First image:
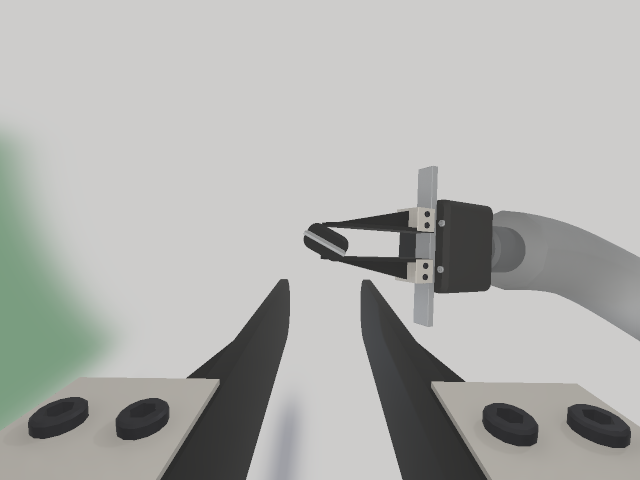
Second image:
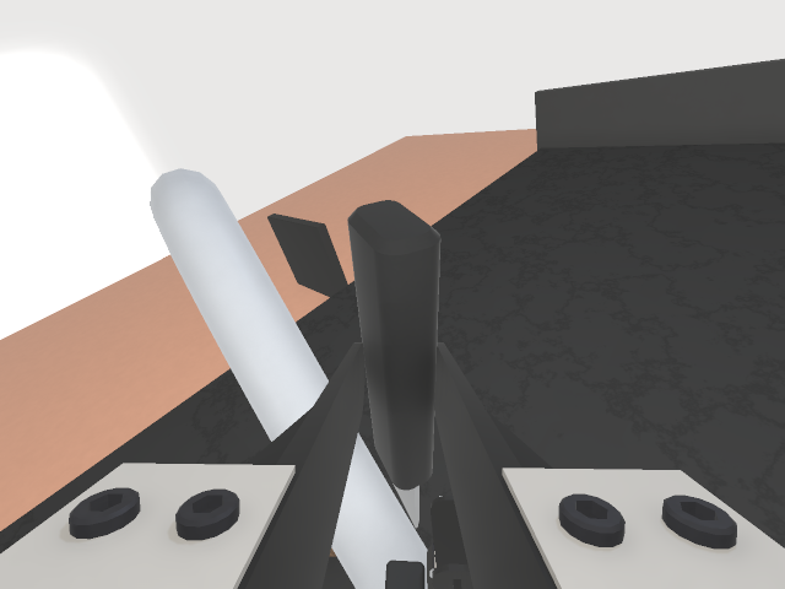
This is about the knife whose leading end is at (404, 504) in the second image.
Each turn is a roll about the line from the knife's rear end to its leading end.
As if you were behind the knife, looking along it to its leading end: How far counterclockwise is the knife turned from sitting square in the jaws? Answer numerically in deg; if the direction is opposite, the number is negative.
27
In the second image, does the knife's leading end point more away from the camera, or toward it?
Away
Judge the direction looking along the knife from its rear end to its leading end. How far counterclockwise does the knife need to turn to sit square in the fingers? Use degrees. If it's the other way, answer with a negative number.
-27
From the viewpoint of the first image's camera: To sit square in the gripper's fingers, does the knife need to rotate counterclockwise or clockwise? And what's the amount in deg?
27° counterclockwise
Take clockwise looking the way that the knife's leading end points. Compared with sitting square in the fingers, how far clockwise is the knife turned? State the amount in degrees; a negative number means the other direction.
-27
